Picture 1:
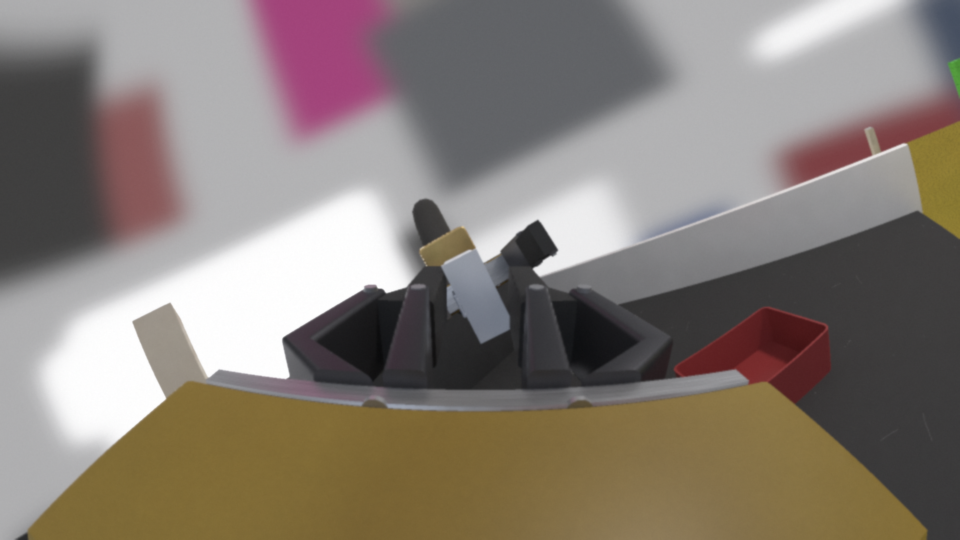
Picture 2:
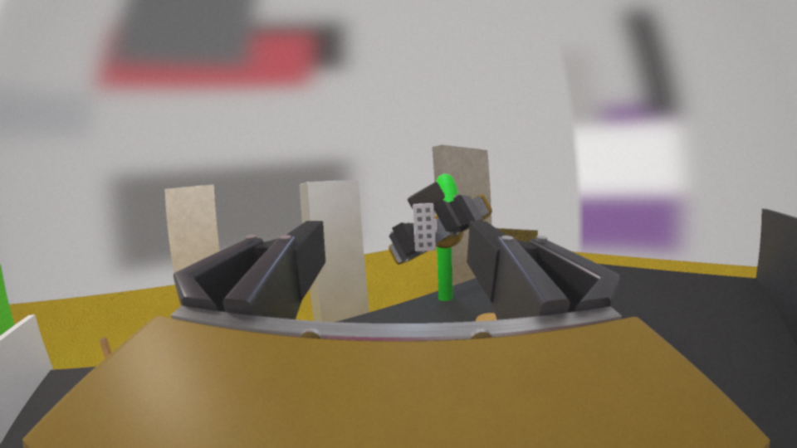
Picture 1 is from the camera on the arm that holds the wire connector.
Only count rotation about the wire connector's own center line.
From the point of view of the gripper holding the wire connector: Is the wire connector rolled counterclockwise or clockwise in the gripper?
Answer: Counterclockwise
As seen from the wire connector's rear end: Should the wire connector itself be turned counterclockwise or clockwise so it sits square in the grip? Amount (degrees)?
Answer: Clockwise, 26°
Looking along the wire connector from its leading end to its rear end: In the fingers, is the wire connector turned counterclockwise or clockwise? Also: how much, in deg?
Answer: Clockwise, 26°
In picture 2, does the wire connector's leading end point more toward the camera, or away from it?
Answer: Toward
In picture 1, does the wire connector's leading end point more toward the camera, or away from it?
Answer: Away
